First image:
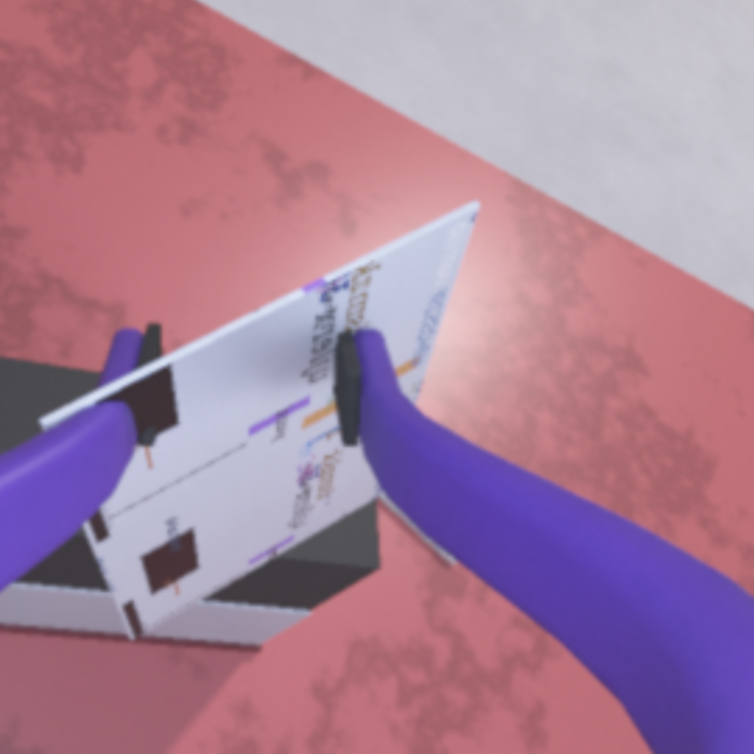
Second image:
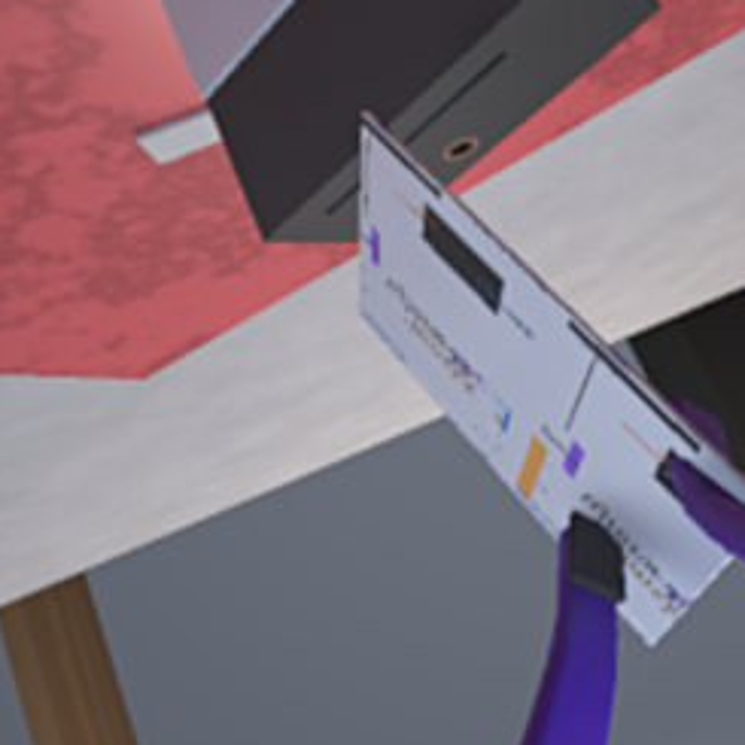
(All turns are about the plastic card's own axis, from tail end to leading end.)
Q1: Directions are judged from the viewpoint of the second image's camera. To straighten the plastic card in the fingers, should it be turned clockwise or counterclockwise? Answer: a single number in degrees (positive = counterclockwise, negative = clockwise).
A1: -31
